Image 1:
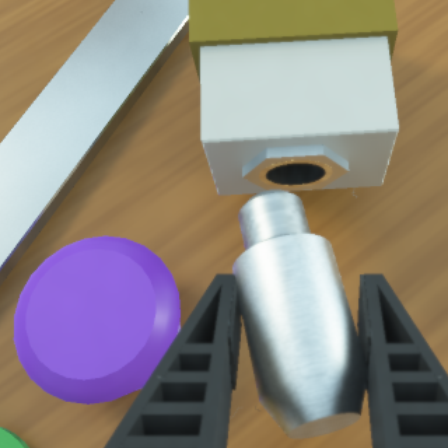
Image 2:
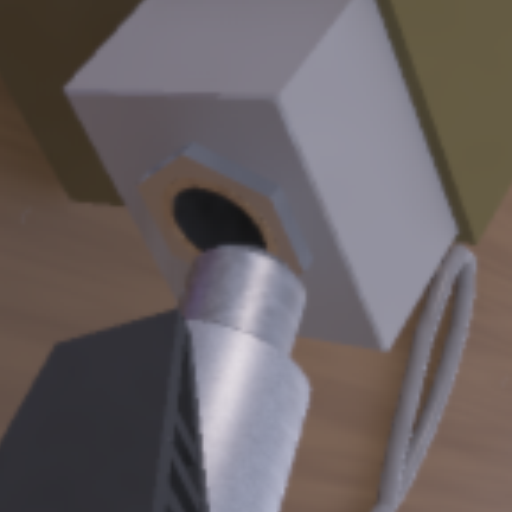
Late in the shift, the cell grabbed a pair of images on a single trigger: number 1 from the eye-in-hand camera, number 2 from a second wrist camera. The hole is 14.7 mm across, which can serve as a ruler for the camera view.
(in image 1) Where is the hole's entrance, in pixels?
(295, 174)
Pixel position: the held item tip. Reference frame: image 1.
(268, 202)
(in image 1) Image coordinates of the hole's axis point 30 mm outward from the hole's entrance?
(303, 297)
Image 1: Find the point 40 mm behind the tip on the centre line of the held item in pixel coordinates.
(313, 384)
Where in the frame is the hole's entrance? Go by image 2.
(218, 228)
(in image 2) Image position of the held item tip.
(252, 269)
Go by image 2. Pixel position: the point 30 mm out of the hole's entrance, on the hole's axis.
(94, 395)
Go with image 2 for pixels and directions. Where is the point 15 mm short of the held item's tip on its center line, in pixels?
(217, 378)
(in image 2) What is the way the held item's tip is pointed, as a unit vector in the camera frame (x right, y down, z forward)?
[0.30, -0.77, 0.56]
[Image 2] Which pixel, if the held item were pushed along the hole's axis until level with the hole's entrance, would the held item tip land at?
(300, 201)
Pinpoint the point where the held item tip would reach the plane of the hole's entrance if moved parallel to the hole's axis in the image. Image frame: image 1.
(265, 150)
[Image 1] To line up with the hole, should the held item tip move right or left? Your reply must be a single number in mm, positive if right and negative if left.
7
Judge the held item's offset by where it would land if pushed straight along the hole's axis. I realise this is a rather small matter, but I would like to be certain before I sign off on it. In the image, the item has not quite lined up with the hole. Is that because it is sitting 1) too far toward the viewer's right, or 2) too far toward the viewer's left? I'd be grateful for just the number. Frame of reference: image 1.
2
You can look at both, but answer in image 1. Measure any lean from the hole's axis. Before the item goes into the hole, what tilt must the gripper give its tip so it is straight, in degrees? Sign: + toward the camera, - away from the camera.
+10.6°
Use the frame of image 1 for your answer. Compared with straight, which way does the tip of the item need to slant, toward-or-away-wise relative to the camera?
Toward the camera
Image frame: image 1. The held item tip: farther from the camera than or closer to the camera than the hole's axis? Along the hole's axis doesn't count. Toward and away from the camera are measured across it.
Closer
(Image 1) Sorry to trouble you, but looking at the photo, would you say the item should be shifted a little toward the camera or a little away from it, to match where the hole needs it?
away
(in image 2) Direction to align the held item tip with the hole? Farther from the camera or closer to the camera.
Farther
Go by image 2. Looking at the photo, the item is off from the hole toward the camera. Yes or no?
Yes
